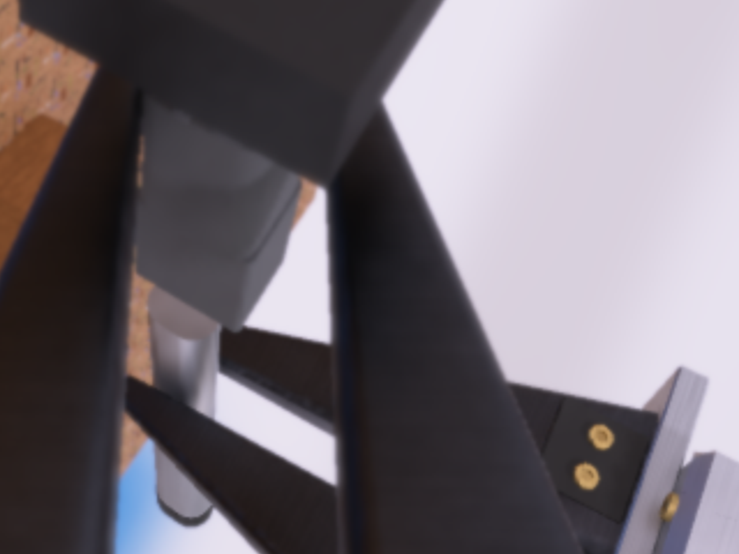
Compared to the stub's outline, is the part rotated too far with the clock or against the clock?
against
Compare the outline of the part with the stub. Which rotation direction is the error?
Counterclockwise
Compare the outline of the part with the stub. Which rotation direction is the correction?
Clockwise
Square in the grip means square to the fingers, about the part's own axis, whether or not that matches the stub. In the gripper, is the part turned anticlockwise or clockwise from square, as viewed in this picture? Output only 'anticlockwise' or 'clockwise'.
clockwise
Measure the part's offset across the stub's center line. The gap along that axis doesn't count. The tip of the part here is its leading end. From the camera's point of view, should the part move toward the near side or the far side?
Toward the far side.
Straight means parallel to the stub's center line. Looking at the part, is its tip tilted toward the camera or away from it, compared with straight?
away
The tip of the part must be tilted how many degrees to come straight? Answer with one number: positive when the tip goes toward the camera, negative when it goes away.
+1.6°
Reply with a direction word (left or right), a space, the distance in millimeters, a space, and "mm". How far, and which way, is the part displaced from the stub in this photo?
right 4.1 mm
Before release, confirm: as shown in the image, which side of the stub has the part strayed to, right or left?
Right
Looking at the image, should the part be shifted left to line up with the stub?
Yes
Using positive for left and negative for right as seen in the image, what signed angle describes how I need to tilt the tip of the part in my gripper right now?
-2.2°
